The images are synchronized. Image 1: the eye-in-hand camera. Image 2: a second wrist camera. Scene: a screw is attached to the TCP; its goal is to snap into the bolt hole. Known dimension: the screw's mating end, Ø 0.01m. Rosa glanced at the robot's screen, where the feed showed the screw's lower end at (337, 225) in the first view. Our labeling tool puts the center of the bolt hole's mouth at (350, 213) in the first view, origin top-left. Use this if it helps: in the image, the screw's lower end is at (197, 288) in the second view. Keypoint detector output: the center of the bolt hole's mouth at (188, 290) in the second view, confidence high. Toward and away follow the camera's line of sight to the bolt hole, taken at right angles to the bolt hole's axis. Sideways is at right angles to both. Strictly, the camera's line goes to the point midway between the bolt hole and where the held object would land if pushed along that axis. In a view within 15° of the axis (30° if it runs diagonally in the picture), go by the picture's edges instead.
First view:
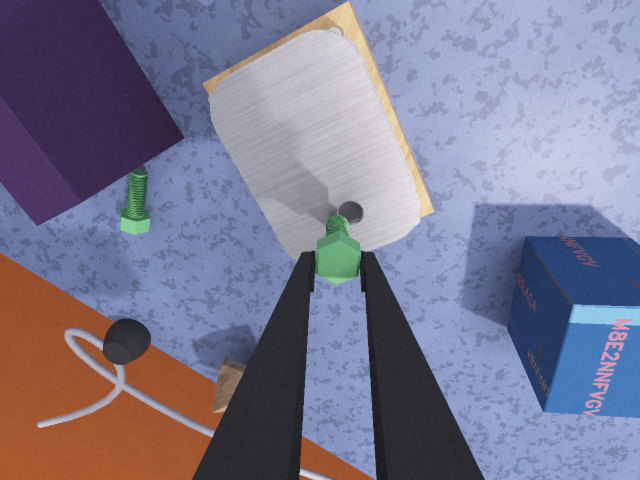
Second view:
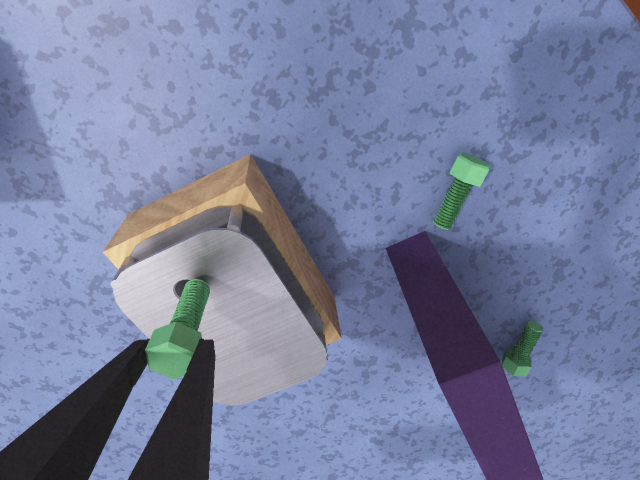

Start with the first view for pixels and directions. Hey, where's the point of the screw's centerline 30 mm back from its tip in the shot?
(337, 256)
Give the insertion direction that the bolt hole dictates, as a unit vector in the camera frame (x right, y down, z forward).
[0.11, -0.45, 0.88]
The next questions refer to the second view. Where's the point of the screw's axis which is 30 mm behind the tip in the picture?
(176, 347)
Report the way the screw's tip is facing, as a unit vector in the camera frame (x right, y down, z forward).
[0.00, -0.56, 0.83]
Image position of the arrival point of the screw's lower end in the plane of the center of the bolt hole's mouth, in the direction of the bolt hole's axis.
(199, 282)
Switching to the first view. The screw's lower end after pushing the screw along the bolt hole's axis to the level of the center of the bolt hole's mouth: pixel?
(338, 221)
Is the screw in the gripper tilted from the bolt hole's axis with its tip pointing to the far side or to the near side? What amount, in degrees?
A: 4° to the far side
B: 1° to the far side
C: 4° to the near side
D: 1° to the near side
A
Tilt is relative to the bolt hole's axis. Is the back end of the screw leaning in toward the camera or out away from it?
toward
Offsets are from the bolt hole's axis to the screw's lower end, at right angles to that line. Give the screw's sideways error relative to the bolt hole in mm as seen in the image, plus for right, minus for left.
-4.6 mm
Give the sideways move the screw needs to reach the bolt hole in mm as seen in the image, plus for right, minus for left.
+4.6 mm
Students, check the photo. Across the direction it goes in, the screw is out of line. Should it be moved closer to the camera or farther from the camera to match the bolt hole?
Closer
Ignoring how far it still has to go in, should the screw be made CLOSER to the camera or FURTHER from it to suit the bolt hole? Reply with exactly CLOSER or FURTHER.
CLOSER
